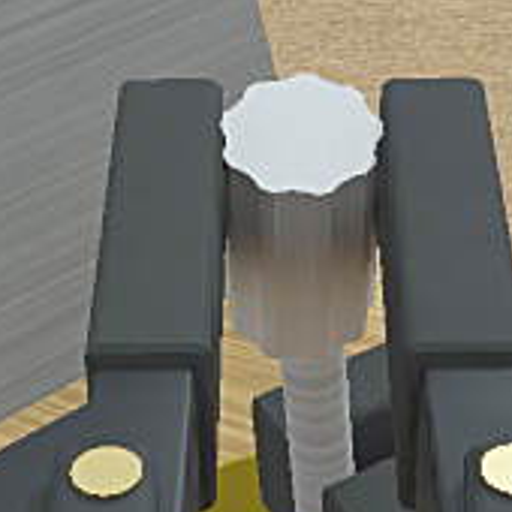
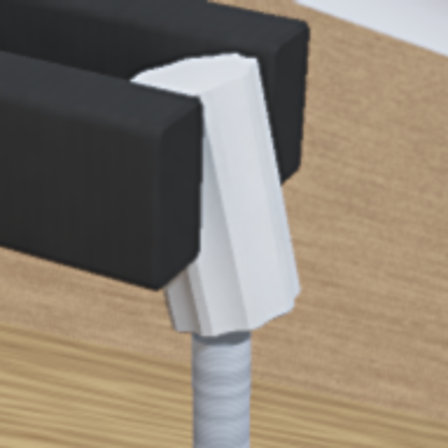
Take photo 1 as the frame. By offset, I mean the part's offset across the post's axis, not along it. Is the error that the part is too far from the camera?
Yes
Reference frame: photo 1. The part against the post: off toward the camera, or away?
away
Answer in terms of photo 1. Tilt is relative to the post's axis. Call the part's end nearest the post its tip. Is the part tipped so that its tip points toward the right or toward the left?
Its tip points toward the left.
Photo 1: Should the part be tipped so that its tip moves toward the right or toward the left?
Its tip should move toward the right.
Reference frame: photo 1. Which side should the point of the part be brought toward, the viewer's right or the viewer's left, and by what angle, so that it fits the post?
The viewer's right, 3°
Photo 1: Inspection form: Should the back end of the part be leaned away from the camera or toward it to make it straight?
The back end should be leaned 12° away from the camera.
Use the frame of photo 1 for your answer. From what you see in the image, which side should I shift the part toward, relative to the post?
The right
